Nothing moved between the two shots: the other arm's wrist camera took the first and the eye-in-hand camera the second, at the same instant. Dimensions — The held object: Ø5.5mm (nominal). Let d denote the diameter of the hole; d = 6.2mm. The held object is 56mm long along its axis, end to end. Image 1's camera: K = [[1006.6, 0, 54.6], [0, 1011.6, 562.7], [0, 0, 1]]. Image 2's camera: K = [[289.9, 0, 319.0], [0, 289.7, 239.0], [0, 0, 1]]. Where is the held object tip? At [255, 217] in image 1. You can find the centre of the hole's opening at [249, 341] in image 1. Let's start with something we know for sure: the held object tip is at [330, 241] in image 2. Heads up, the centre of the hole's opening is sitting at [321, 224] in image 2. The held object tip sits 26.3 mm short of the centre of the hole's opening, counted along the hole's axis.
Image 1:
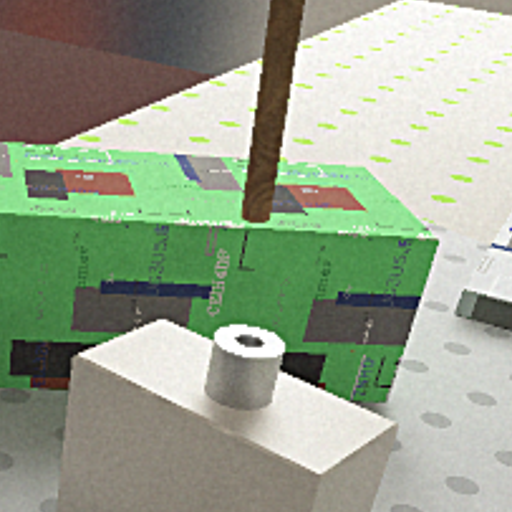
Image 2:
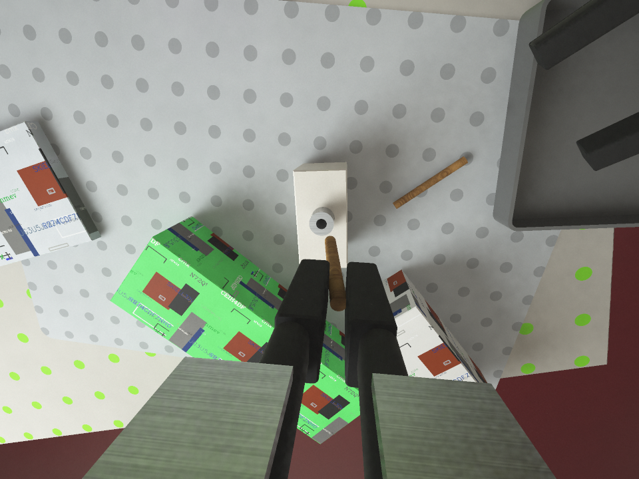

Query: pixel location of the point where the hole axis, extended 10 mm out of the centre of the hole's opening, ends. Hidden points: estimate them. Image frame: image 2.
[320, 229]

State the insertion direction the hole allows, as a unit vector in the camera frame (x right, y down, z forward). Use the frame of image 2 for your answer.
[0.09, -0.34, 0.94]

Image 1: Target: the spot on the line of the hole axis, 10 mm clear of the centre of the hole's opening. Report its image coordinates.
[259, 294]

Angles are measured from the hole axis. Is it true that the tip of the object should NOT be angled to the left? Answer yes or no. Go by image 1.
no

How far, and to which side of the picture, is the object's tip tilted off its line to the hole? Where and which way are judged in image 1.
3° to the right

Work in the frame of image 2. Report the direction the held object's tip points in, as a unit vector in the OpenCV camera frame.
[-0.01, -0.34, 0.94]

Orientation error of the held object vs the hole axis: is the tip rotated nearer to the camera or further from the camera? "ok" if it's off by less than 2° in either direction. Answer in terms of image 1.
further

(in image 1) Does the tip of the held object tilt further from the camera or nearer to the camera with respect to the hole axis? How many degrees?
5° further

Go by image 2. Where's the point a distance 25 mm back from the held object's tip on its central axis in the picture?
[333, 262]

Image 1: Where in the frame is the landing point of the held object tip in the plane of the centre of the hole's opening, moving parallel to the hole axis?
[228, 348]

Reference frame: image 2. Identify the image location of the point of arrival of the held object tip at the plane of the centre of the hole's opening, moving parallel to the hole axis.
[332, 225]

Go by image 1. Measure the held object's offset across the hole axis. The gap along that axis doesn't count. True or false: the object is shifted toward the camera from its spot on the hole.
True

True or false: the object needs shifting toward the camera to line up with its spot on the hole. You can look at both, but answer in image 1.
False

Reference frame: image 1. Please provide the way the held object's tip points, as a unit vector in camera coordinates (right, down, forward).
[-0.01, 0.75, 0.67]

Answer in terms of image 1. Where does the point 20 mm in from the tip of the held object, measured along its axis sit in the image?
[272, 103]

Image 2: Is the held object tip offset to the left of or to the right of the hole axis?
right
